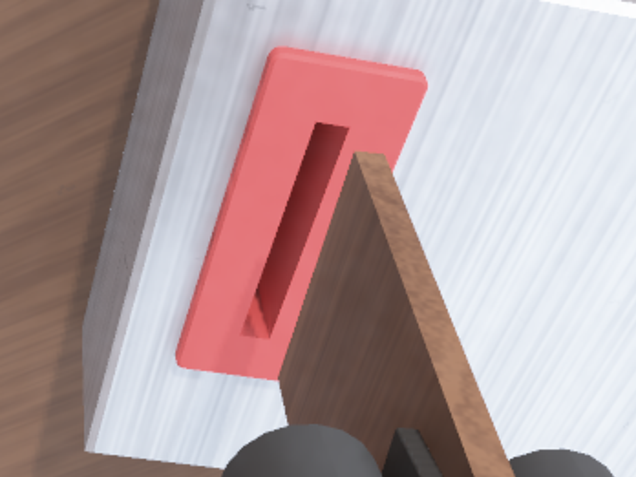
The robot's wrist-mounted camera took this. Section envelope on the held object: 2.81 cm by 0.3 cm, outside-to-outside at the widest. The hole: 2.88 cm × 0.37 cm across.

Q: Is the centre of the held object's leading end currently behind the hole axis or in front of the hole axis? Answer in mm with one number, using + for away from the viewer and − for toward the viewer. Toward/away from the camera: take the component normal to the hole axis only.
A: -4.2

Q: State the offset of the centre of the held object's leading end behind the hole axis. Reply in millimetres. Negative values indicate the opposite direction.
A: -4.2

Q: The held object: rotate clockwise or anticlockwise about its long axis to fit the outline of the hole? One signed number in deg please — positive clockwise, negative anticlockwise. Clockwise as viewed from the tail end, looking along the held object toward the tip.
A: 2

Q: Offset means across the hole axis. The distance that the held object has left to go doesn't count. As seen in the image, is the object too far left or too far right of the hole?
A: Too far right

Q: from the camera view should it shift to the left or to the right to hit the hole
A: to the left

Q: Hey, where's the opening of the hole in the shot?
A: (290, 238)

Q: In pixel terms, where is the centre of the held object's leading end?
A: (326, 273)

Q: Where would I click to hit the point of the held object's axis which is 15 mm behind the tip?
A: (354, 367)

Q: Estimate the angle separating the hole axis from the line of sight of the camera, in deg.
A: 35

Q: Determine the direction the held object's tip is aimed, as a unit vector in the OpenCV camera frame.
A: [-0.01, -0.68, 0.73]

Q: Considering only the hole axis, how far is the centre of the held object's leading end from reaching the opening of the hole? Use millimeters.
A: 13.4 mm

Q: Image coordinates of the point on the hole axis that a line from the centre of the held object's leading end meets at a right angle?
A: (309, 311)

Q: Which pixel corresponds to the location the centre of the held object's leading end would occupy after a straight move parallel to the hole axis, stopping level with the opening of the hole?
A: (306, 201)
